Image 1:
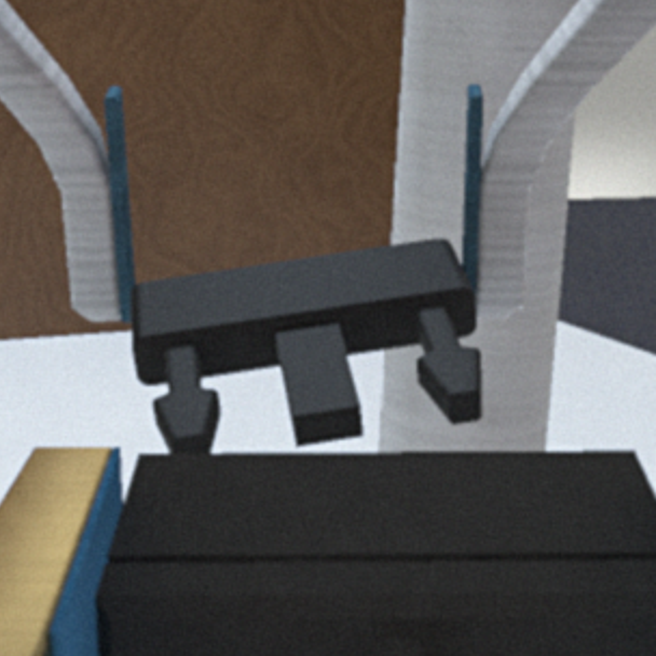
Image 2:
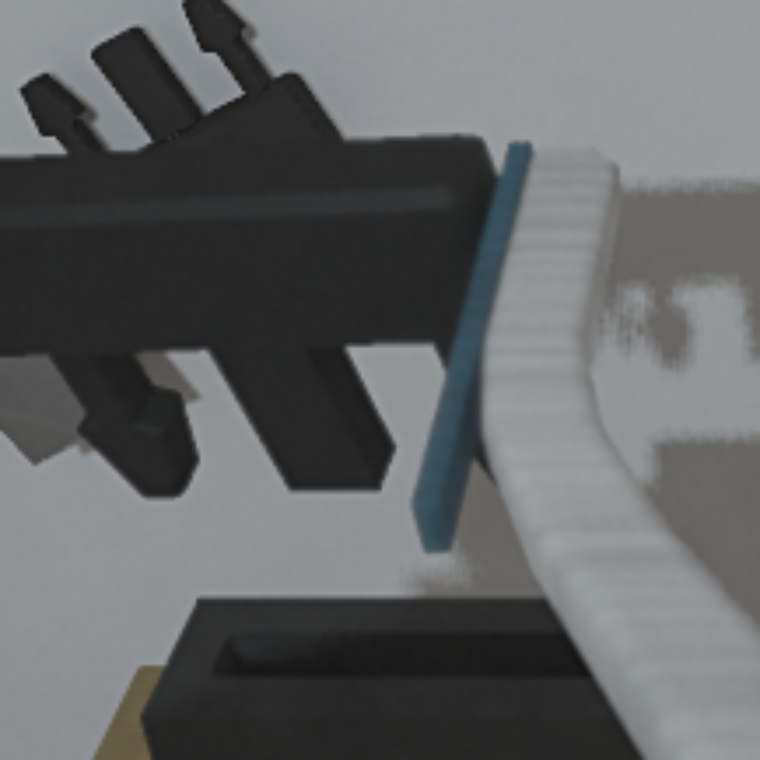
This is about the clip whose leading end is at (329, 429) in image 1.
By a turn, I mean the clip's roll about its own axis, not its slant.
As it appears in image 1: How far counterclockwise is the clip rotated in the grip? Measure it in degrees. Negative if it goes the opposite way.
+5
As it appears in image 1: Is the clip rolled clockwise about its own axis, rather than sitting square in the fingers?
No
